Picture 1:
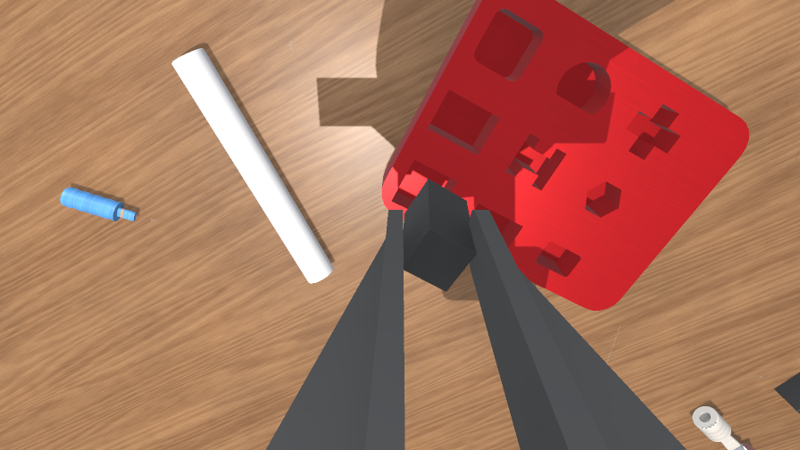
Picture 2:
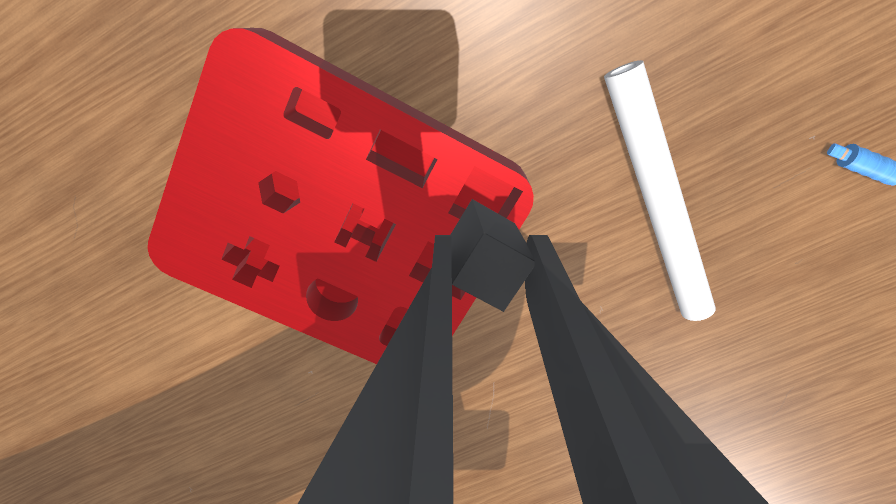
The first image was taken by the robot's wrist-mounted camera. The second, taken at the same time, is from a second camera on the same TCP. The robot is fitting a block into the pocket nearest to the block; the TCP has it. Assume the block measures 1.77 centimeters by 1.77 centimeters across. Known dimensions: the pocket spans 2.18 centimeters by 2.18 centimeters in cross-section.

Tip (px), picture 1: (435, 206)
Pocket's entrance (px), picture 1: (424, 191)
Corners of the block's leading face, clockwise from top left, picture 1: (428, 178), (466, 200), (441, 233), (404, 213)
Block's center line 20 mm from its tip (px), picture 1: (436, 231)
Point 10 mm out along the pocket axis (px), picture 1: (425, 199)
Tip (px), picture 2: (480, 232)
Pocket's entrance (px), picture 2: (485, 202)
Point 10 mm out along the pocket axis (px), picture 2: (486, 210)
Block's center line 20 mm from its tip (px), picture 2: (486, 250)
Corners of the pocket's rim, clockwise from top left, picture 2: (474, 165), (523, 191), (495, 236), (447, 213)
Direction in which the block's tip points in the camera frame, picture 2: [-0.04, -0.33, 0.94]
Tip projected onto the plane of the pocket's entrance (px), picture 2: (477, 208)
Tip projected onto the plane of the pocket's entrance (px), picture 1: (431, 186)

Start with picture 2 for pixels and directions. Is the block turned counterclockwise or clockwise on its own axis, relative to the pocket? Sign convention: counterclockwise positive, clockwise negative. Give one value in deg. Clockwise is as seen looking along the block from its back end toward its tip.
-3

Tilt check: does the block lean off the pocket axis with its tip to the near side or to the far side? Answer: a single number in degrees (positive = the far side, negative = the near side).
4

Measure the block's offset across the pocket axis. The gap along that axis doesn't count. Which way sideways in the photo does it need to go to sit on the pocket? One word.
right

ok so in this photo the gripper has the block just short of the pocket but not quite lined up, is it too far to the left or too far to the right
too far to the left

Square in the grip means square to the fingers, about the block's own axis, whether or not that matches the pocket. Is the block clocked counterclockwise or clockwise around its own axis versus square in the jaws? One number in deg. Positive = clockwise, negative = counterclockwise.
30

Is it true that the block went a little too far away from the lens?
Yes

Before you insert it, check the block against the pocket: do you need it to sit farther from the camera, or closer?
Closer

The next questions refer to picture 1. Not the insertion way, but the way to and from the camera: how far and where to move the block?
1.9 mm farther from the camera

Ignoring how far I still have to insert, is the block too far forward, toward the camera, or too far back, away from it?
It's too far forward.
